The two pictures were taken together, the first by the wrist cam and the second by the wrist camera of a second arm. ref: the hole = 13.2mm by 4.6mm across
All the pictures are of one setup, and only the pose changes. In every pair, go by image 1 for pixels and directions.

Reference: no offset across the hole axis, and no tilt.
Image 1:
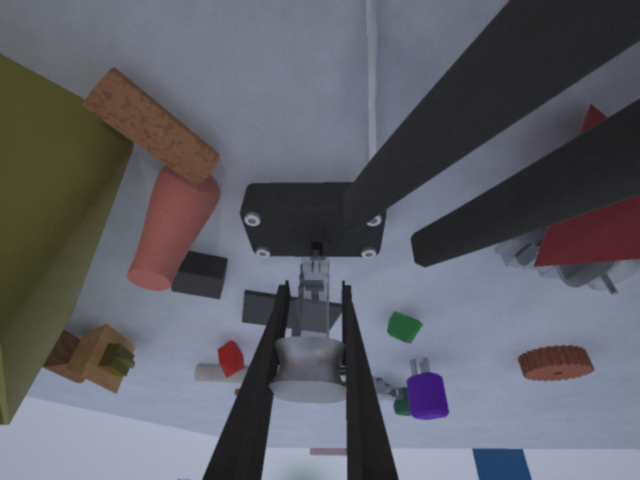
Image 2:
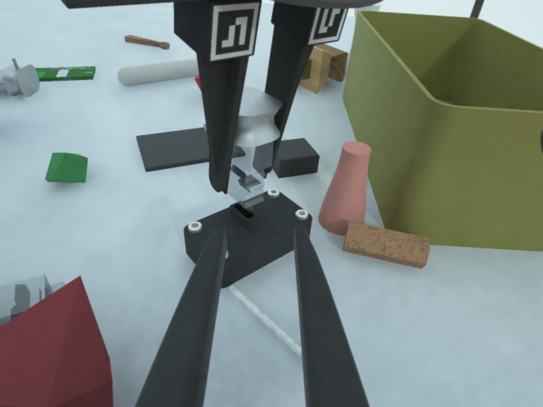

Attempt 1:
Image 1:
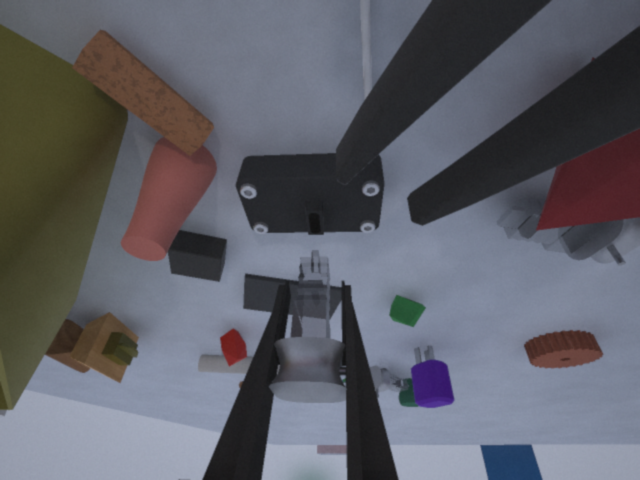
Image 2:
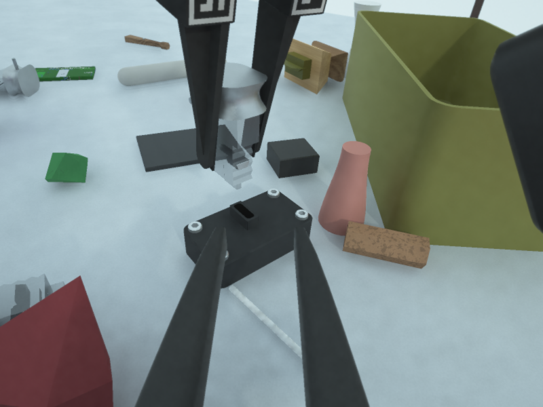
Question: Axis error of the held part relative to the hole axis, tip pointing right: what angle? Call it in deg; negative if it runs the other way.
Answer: 0
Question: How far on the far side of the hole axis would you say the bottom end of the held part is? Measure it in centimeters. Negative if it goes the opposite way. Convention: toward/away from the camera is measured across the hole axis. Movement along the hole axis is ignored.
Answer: 0.86
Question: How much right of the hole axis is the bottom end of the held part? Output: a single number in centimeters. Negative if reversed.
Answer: 0.16
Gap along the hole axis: 1.16 cm

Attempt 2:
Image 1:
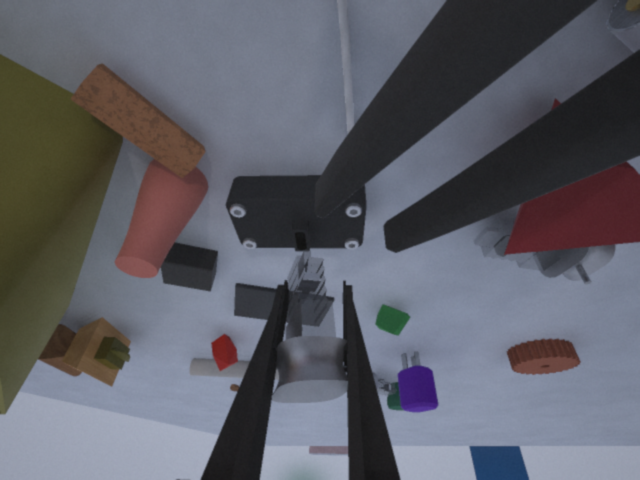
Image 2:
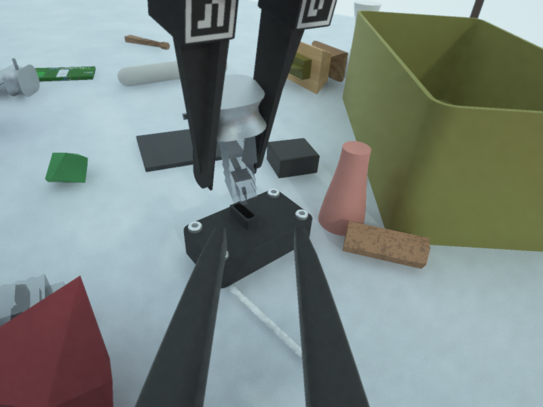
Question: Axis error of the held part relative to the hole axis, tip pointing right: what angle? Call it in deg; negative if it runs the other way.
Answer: -7
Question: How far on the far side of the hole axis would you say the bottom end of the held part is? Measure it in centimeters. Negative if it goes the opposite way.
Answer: -0.15
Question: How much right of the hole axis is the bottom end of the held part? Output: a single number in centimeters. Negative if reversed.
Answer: 0.21
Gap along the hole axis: 0.98 cm

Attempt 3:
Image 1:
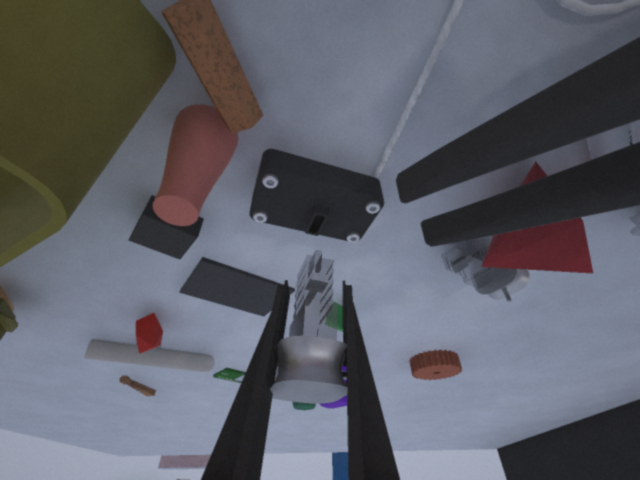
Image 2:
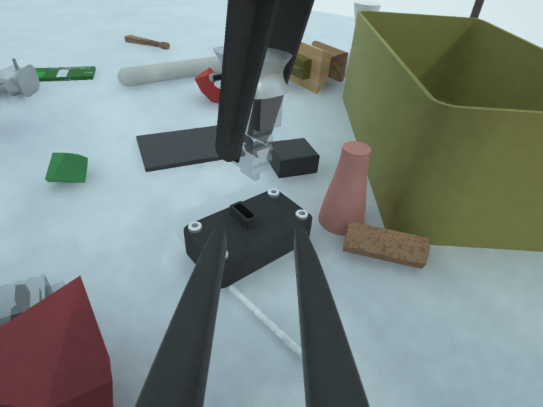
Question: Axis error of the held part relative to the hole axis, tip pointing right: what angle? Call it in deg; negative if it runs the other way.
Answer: 3
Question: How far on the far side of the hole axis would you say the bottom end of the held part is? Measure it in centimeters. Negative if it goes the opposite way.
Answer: -0.27
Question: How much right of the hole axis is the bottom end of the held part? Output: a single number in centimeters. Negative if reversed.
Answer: -0.05
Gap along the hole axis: 2.18 cm

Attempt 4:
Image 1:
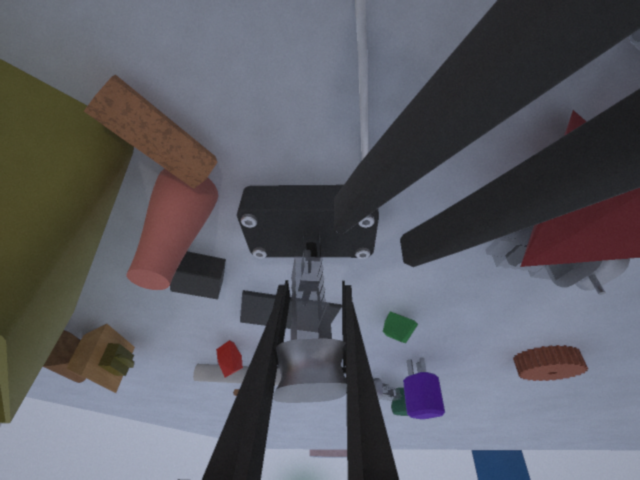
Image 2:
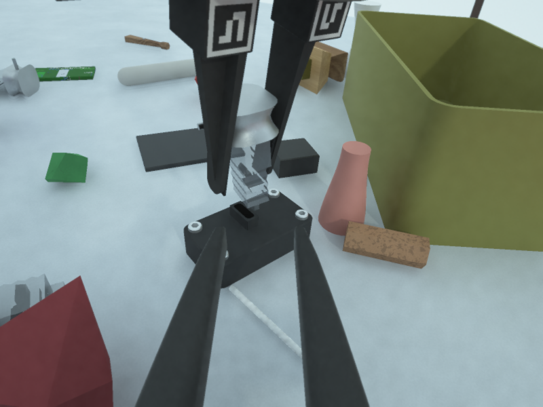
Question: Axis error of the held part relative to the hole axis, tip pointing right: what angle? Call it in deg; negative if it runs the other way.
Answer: -6
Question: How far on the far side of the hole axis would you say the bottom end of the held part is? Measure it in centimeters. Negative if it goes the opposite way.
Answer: -0.32
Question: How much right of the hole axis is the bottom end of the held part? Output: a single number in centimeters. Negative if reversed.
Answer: -0.26
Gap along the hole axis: 0.57 cm
